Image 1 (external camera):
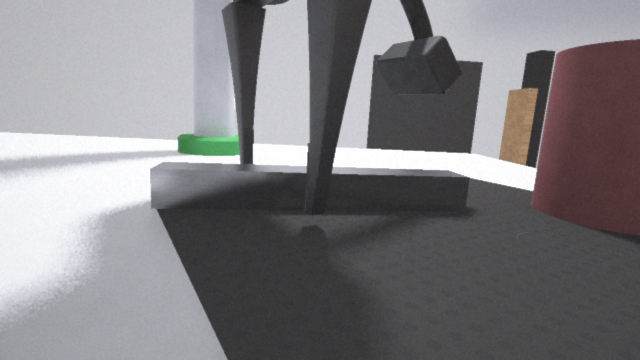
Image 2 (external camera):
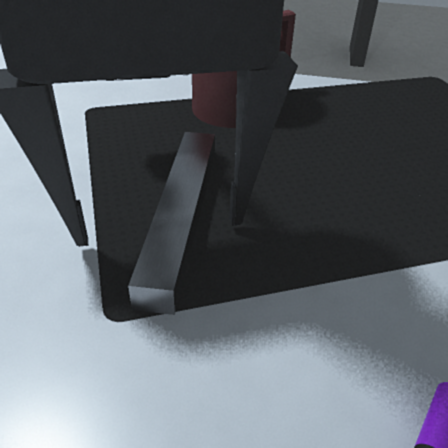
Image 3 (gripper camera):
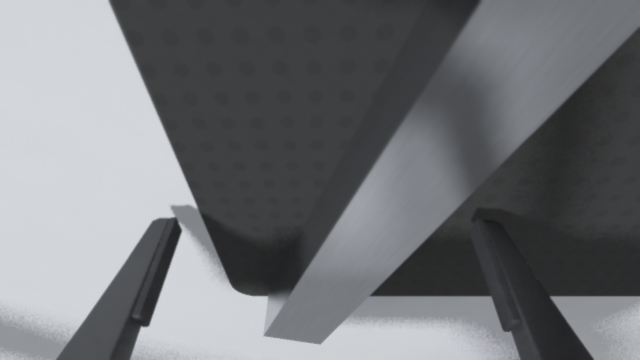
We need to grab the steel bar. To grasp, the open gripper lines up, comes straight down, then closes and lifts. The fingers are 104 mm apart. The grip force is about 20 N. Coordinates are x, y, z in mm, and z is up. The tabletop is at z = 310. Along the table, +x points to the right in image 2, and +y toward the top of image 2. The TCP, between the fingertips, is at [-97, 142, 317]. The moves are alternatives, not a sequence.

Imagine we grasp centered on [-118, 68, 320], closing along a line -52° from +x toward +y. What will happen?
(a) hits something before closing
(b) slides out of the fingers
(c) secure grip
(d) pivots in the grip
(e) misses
e

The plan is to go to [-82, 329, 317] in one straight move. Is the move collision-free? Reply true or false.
false

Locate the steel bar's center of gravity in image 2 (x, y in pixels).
[180, 206]
